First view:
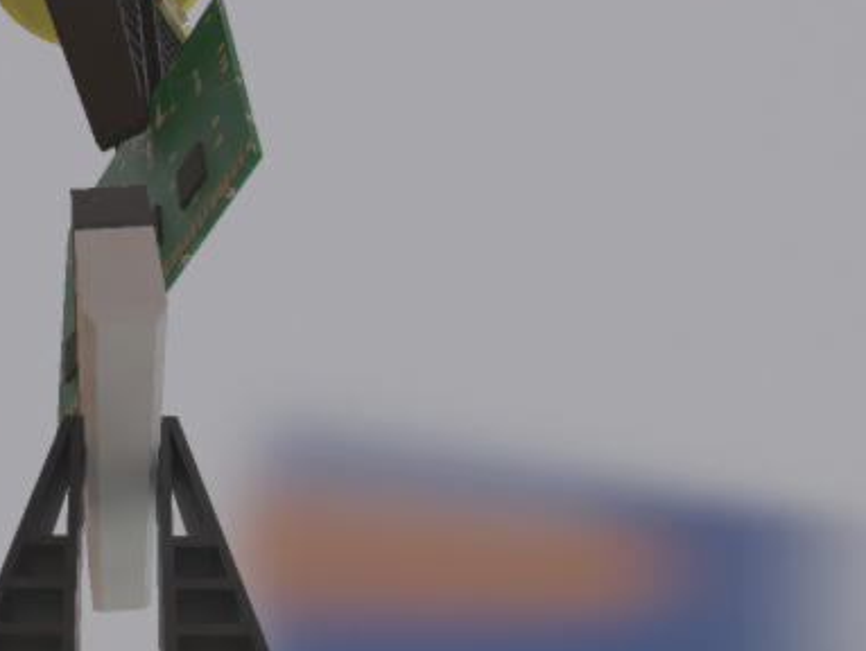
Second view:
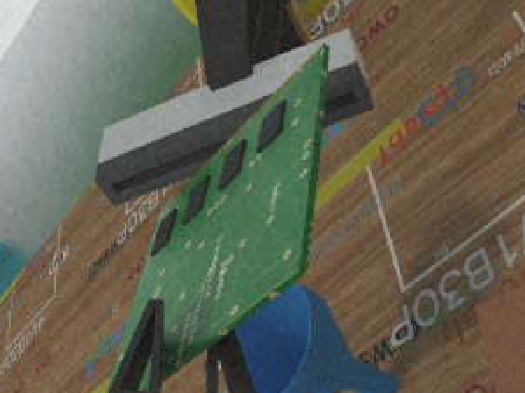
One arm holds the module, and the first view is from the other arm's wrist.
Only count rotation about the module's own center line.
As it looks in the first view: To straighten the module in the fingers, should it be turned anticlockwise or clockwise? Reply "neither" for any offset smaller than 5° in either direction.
clockwise
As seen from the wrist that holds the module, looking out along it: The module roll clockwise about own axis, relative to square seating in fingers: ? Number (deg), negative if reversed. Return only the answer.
32
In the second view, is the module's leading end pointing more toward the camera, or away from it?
away
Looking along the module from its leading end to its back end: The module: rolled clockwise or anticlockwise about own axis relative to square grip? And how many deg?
anticlockwise, 32°
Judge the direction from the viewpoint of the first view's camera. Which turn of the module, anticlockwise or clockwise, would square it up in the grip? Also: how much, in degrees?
clockwise, 32°
